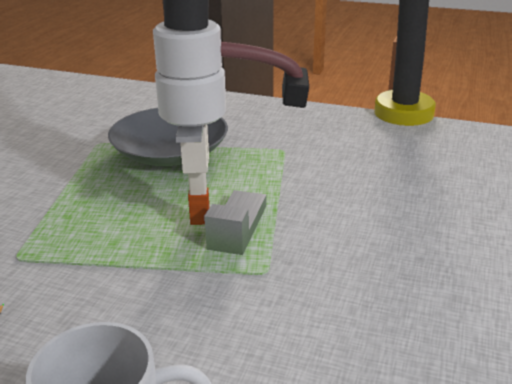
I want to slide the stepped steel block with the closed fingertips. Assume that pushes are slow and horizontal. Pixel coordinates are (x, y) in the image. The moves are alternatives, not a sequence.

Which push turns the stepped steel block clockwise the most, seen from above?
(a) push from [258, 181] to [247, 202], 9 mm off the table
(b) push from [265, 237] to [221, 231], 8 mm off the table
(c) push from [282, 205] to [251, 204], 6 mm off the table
(b)
